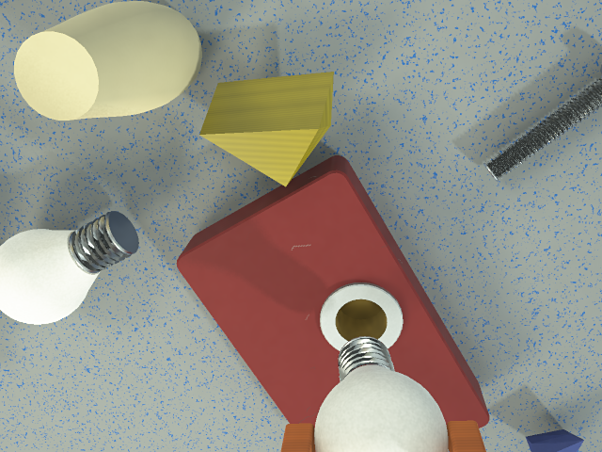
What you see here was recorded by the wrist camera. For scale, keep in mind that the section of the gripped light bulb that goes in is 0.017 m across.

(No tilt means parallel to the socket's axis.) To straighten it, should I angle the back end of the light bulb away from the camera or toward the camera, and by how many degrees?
Away from the camera, 2 degrees

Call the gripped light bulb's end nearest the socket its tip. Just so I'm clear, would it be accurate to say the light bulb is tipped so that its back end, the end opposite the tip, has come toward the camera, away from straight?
Yes

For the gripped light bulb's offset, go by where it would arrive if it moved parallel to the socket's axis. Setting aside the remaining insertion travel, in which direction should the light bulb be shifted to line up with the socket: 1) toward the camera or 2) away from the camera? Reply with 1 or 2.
1

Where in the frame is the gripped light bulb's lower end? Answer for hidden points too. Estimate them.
(363, 358)

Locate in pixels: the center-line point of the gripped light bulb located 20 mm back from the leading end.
(371, 396)

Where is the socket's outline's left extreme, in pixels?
(335, 322)

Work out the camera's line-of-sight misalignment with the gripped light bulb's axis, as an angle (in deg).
32

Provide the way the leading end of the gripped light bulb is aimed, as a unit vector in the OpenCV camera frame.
[-0.01, -0.33, 0.94]

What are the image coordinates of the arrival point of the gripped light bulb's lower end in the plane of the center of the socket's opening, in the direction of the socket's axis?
(362, 332)

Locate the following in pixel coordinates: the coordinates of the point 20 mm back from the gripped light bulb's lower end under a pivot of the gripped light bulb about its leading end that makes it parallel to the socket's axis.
(364, 398)

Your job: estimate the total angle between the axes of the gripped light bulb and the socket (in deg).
6
